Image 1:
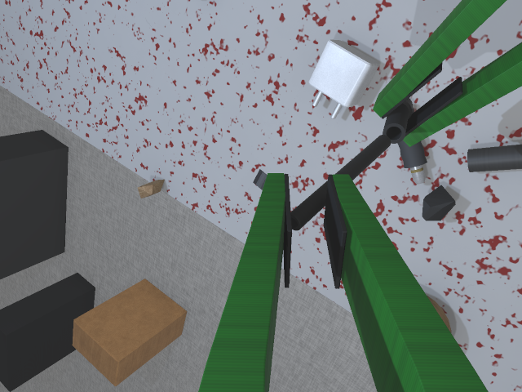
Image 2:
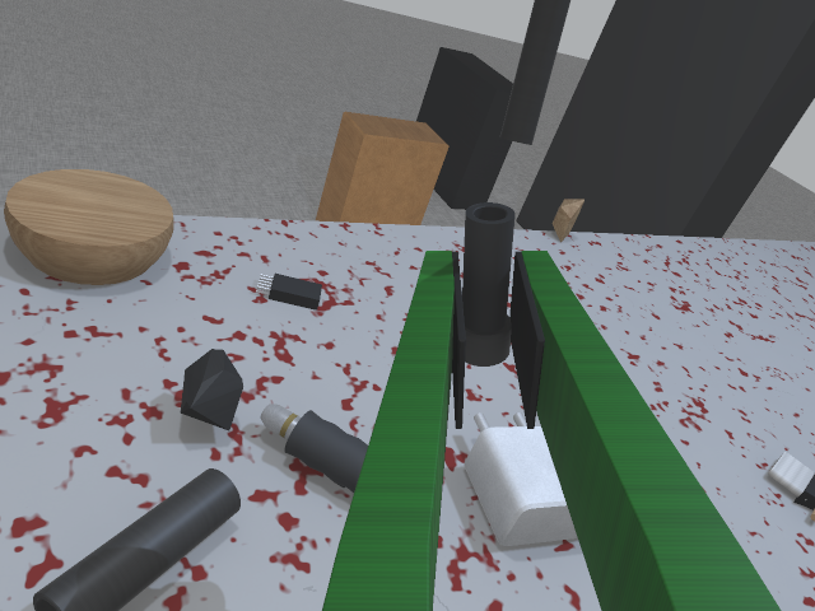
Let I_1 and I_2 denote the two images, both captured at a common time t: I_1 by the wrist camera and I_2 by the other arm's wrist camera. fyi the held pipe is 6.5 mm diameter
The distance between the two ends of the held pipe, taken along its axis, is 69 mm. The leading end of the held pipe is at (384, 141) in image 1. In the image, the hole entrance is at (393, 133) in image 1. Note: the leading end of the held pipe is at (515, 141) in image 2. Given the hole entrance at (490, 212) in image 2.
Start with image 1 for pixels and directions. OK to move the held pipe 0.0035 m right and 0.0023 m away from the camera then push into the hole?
No. Tilt the held pipe's back end 19° right and 5° toward the camera, pivoting on its tip. Then make that move, and slide it straight in.
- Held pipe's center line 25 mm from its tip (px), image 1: (356, 166)
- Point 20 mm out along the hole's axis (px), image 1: (390, 152)
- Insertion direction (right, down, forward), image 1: [0.33, -0.52, 0.79]
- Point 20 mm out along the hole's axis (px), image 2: (495, 119)
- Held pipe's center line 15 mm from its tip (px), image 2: (536, 62)
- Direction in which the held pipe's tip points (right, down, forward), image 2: [-0.22, 0.93, 0.30]
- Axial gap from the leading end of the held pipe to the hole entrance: 0.0155 m
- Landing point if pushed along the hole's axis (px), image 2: (510, 212)
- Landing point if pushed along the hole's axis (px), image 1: (387, 127)
